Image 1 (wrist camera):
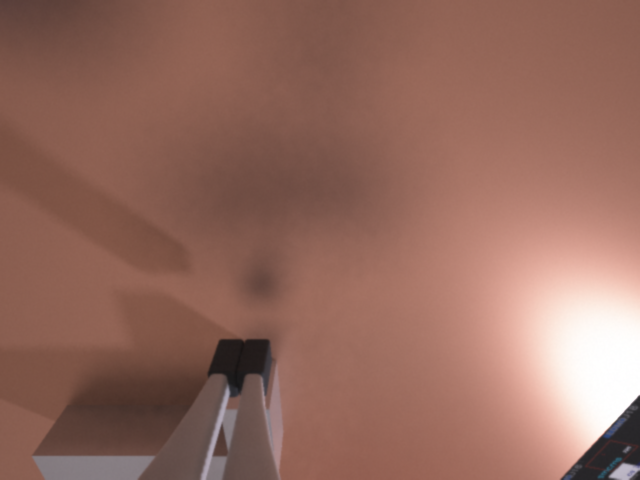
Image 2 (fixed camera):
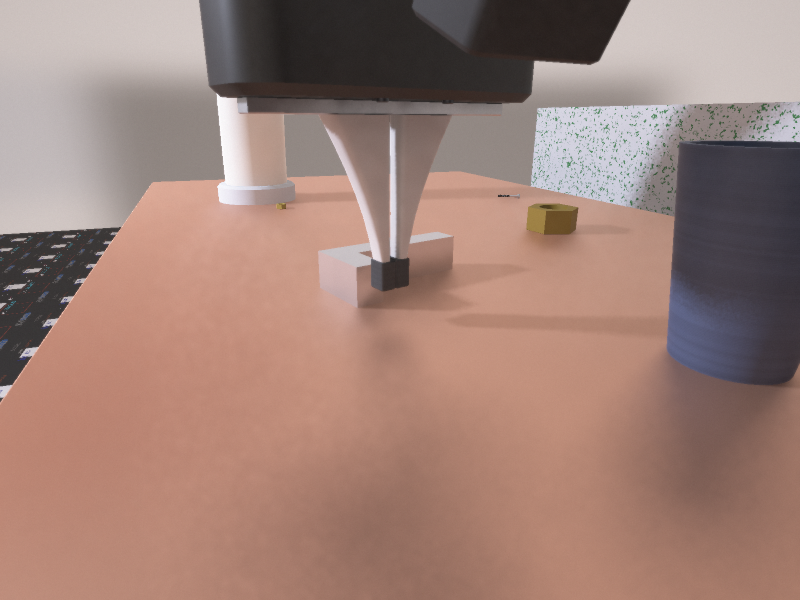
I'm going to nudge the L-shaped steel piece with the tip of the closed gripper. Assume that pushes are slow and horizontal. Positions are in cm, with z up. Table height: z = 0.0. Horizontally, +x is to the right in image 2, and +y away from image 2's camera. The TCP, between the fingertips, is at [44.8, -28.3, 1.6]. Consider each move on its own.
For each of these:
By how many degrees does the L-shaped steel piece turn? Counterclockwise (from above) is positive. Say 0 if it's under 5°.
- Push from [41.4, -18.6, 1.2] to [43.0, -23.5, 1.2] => 17
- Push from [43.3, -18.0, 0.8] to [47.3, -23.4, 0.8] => -46
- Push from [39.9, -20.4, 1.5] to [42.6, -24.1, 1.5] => 20
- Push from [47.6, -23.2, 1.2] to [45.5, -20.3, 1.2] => 24
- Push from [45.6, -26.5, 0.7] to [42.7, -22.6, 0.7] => -20
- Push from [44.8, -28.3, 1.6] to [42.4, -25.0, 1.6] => -19
